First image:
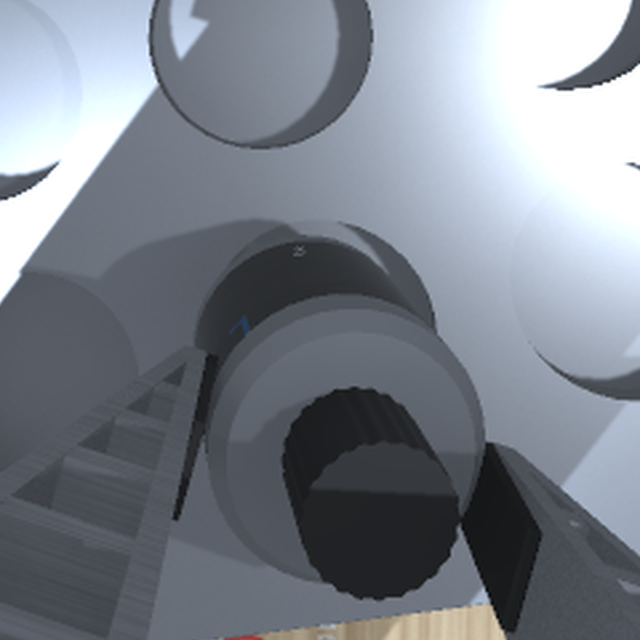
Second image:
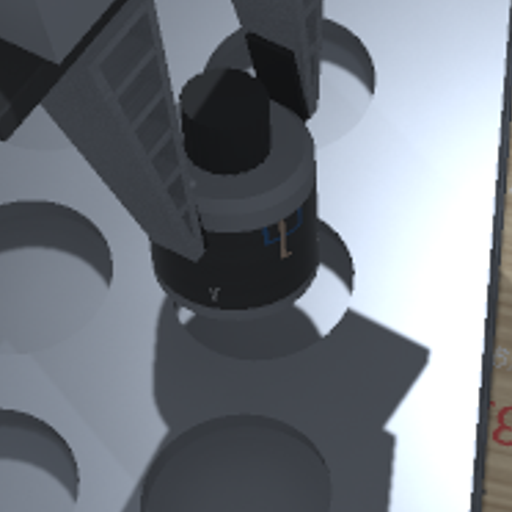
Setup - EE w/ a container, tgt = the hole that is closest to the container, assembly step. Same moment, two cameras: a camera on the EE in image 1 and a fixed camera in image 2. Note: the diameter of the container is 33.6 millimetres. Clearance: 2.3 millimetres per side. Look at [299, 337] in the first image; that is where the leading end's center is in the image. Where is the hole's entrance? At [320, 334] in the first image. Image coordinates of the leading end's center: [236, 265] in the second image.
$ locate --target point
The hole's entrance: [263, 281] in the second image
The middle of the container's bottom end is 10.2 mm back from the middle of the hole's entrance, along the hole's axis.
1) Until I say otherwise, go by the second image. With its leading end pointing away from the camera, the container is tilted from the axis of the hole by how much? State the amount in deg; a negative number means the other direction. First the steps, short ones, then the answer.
If it were straight, the container would be seen about 35° from end-on
It's seen about 43° from end-on
Its tail end leans 43 - 35 = 8° away from the camera, so its leading end points toward the camera
Answer: -8
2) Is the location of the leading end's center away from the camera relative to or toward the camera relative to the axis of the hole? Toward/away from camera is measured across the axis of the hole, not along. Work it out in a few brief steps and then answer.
The second image: leading end at [236, 265], hole at [263, 281]
The first image: leading end at [299, 337], hole at [320, 334]
Let g be the gap along the axis, d the offset away from the second image's camera, and s the offset to the right in the second image
s ≈ -4.2 mm
In the second image it looks 4.6 mm out along the axis: 0.57 g + 0.82 d + 0.01 s = 4.6
In the first image it looks 0.5 mm out along the axis: 0.32 g - 0.48 d + 0.82 s = 0.5
Solving: g = 10.2 mm, d = -1.4 mm
Answer: Toward
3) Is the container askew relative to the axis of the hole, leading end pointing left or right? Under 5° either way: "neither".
Left
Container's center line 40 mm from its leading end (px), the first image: [366, 488]
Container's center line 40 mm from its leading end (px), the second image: [225, 121]
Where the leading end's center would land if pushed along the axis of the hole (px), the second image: [245, 292]
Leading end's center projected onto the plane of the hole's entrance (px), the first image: [300, 316]
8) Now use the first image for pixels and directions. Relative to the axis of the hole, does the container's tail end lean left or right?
Right
